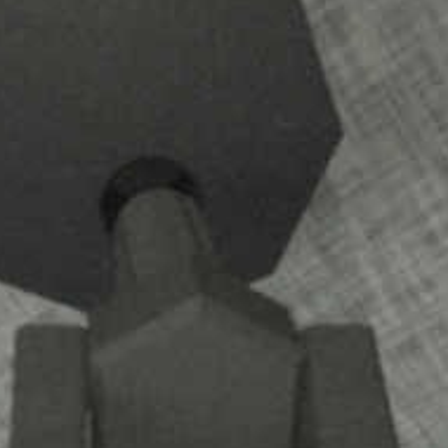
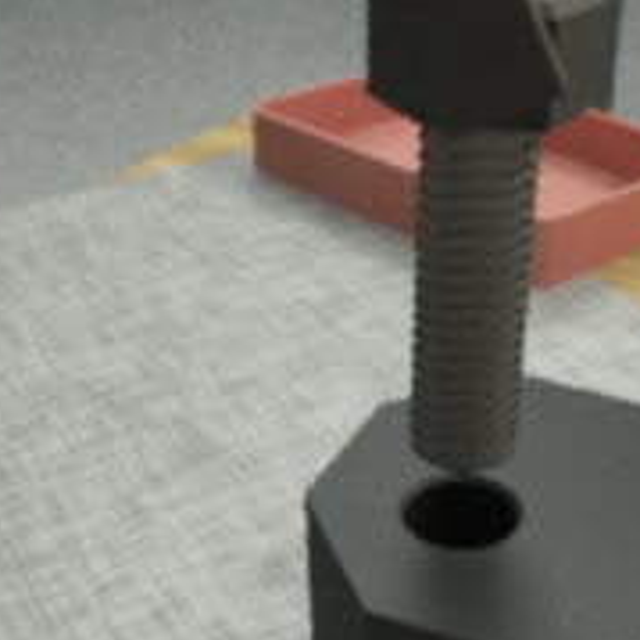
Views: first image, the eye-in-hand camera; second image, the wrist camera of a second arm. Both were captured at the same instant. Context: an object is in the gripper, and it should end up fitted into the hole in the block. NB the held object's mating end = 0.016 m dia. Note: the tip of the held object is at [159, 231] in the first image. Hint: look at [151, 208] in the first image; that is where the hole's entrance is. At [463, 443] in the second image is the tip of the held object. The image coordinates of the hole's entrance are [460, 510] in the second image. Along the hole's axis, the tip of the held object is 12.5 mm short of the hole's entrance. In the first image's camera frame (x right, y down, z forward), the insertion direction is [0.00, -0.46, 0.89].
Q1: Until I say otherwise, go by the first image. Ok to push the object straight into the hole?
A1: Yes. It's lined up and straight, so slide it straight in.
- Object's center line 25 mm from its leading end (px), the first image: [170, 285]
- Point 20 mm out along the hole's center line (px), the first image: [159, 244]
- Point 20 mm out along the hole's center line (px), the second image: [467, 397]
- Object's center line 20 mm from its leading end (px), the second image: [469, 320]
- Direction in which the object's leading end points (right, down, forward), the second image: [-0.04, 0.80, 0.60]
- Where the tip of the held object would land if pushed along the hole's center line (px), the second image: [459, 512]
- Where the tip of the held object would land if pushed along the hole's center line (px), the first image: [154, 209]
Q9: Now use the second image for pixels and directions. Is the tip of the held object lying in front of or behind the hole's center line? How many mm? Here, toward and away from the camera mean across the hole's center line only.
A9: 1 mm in front
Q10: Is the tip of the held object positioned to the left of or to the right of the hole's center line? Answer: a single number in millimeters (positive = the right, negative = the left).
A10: 0
